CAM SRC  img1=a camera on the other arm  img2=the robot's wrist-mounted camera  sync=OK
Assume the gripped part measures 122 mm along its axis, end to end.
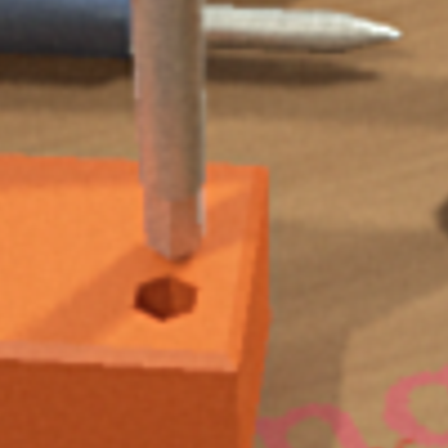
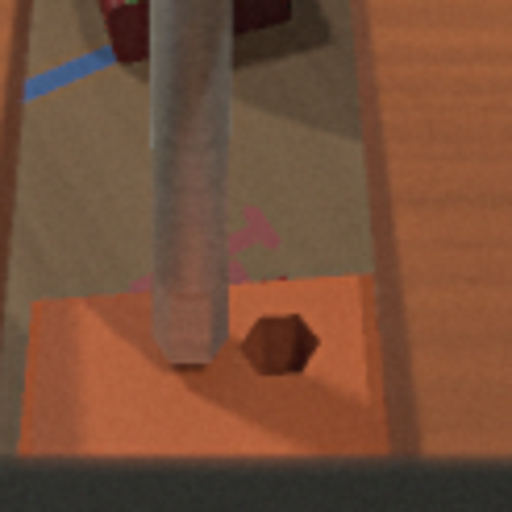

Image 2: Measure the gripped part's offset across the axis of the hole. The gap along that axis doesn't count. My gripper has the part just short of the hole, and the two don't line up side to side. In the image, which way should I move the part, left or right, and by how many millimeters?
Right, 8.8 mm
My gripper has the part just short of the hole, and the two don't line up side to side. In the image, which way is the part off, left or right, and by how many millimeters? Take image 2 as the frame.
Left, 8.8 mm
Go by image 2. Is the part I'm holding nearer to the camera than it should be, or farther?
It's farther than it should be.
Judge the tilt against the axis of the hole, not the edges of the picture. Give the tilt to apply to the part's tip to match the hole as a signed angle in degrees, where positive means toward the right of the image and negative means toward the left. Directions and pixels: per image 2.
+7°
